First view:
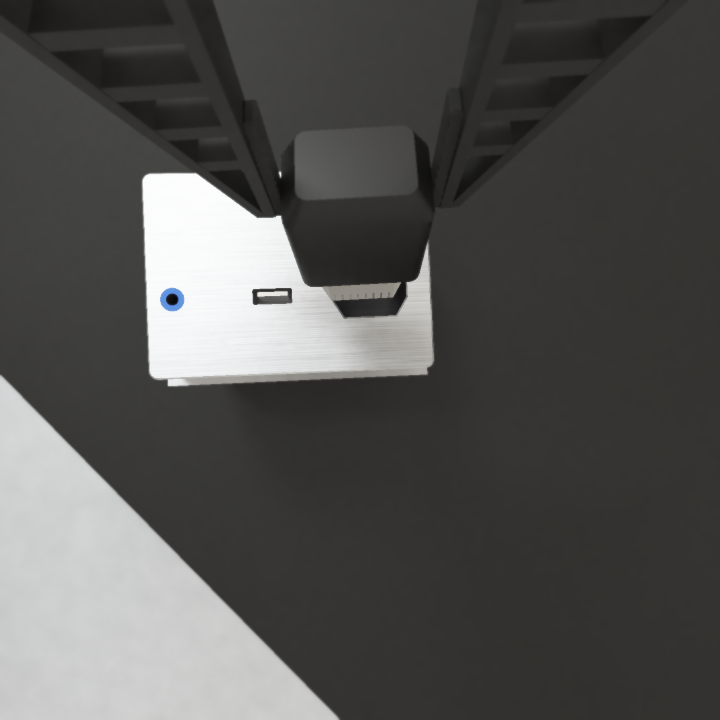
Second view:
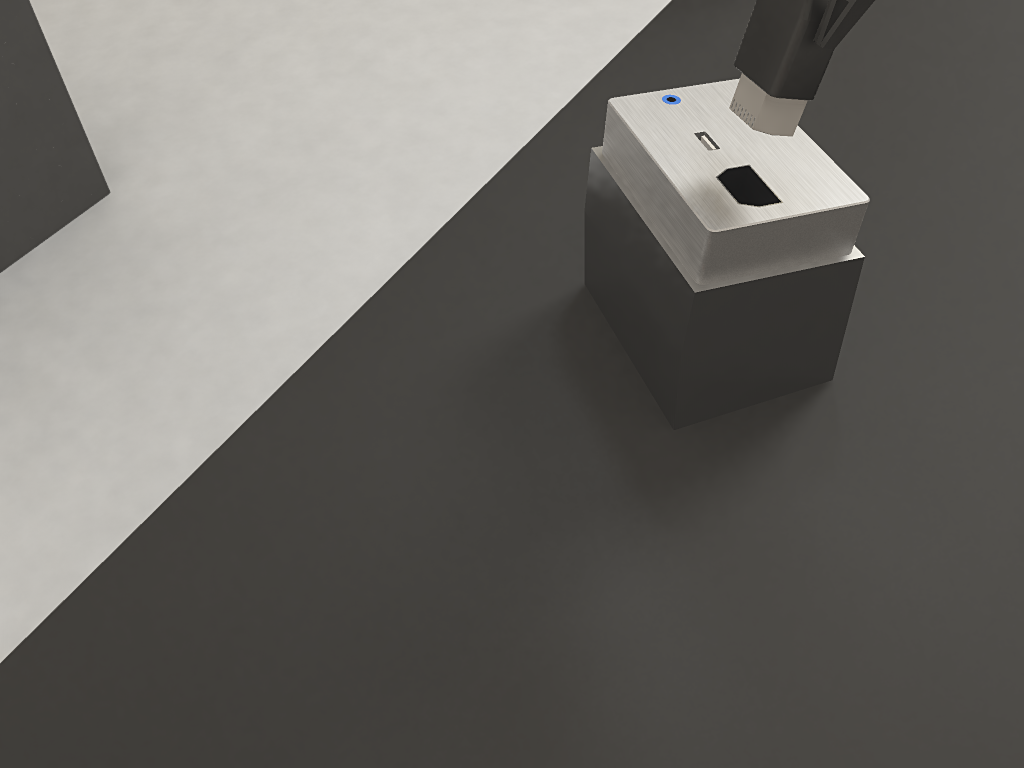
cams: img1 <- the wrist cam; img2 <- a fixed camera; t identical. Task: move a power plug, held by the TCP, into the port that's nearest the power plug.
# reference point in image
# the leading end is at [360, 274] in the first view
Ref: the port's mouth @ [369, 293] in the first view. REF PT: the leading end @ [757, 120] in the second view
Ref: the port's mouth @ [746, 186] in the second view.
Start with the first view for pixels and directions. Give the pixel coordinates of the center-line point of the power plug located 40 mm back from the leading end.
[356, 182]
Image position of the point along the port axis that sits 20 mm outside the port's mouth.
[375, 281]
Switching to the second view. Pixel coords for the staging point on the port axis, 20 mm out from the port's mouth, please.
[758, 138]
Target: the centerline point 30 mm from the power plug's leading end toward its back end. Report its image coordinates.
[790, 35]
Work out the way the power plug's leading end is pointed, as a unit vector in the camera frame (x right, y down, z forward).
[-0.22, 0.78, 0.59]
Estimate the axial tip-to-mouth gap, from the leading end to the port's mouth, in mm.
24.4 mm
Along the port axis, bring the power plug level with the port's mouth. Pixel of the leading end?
[743, 179]
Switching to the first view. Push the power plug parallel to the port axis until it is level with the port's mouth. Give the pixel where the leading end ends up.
[355, 289]
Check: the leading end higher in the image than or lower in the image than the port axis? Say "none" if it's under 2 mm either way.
none
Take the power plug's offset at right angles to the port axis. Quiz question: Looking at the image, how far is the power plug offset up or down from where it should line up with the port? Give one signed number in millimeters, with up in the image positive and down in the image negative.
+1.0 mm
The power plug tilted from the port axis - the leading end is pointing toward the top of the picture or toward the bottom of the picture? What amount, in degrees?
down, 12°
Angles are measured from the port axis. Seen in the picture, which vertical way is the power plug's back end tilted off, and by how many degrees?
Up, 12°
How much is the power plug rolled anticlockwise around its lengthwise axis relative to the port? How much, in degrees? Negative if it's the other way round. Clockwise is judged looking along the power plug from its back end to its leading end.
0
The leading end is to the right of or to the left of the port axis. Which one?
left
